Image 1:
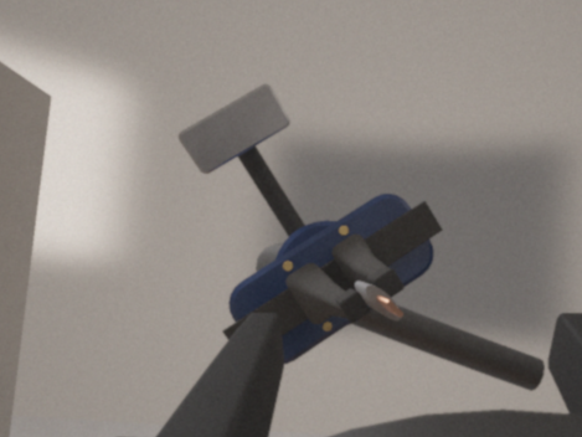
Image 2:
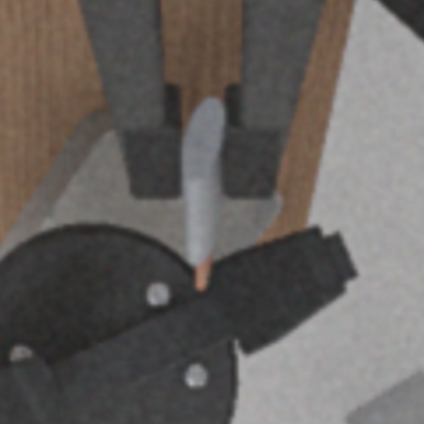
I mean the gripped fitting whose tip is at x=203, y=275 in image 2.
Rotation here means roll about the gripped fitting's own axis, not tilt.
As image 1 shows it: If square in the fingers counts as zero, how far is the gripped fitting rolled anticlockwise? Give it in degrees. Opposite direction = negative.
13
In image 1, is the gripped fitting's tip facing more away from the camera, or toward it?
toward
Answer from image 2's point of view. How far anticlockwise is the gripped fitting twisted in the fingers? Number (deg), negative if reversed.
-13
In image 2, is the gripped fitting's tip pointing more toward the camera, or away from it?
away
